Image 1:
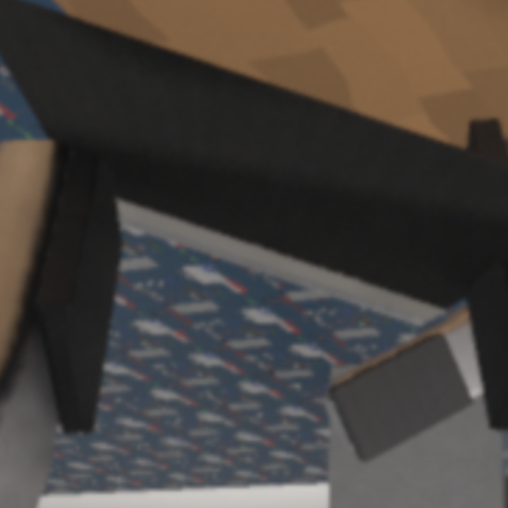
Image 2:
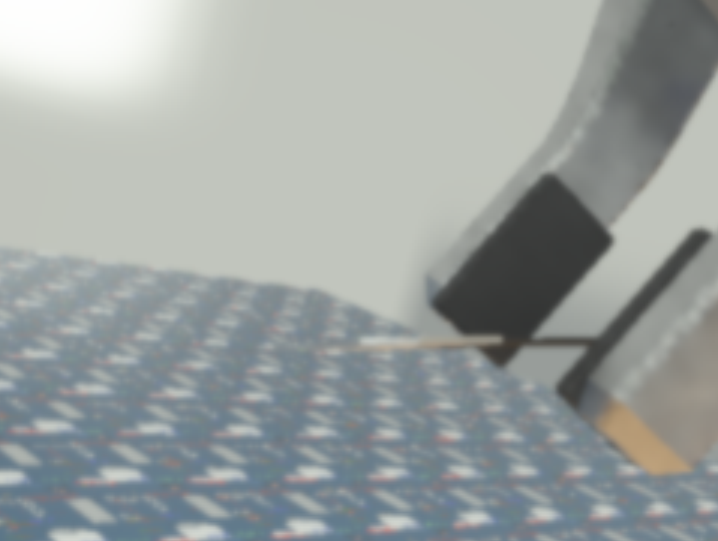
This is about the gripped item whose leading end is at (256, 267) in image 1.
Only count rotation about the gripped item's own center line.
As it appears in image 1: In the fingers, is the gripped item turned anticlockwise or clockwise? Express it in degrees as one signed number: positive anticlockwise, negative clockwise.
-19
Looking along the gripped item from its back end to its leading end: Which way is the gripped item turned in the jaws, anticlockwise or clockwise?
Clockwise
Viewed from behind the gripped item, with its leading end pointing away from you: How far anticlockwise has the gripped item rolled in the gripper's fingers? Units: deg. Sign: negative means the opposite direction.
-19
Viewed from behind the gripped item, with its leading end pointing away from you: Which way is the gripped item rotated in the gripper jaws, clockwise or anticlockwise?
Clockwise
